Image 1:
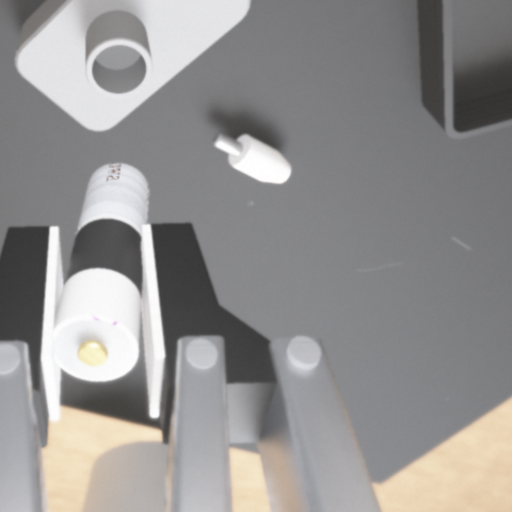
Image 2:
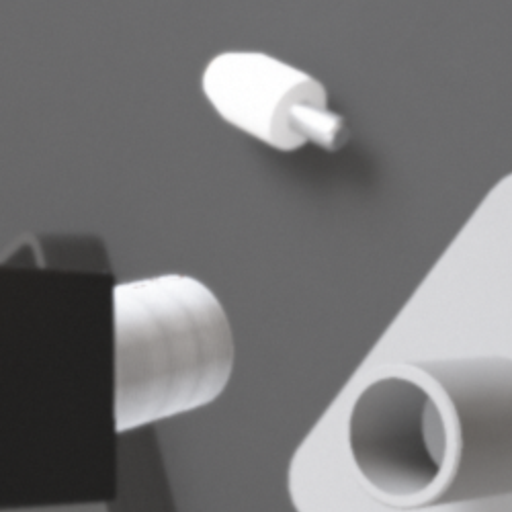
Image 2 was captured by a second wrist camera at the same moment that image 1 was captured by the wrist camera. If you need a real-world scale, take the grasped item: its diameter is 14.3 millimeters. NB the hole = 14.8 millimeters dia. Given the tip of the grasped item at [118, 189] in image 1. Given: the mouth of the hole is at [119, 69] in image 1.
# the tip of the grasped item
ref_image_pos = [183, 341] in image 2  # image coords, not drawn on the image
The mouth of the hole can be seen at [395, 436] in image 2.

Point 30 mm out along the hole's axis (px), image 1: [124, 132]
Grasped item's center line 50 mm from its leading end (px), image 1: [93, 350]
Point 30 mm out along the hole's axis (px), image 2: [209, 458]
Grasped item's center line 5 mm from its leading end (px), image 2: [151, 349]
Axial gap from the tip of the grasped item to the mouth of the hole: 34.1 mm
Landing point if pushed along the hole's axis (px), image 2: [400, 329]
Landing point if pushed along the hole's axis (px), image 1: [113, 112]
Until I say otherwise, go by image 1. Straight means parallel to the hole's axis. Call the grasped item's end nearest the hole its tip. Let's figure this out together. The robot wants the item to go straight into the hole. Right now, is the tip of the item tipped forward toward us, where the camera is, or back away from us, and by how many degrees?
Back away from us, 9 degrees.
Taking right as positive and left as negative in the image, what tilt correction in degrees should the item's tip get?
-6°
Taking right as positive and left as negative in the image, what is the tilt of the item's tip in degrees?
6°
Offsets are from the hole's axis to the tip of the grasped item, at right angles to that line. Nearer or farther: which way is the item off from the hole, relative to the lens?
Farther
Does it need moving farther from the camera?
No.
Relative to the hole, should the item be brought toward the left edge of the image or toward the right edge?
It should be brought toward the right edge.
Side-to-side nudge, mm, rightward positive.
2.4 mm
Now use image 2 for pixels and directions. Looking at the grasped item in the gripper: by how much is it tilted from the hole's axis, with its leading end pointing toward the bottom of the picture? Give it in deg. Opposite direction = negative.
-9
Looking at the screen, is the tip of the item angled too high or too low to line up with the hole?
Too high
